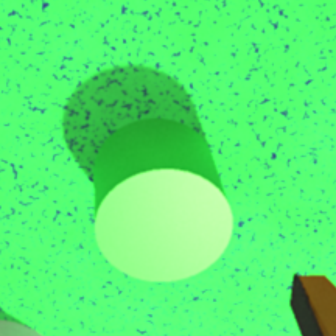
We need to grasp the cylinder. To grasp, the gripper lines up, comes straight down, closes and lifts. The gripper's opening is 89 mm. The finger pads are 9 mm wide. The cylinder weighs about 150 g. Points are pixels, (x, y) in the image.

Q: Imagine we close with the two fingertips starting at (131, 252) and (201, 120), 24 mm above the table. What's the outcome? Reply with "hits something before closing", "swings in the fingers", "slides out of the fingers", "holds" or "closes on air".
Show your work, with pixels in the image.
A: Way in: clear.
The fingers overlap it by 22 mm from their tips.
Width at the pads: 67 mm
Once gripped, the pads press on it head-on.
Weight: about 150 g
Center of mass: (158, 197), 1 mm horizontally from the middle of where it's gripped
The pads can hold that.
Answer: holds
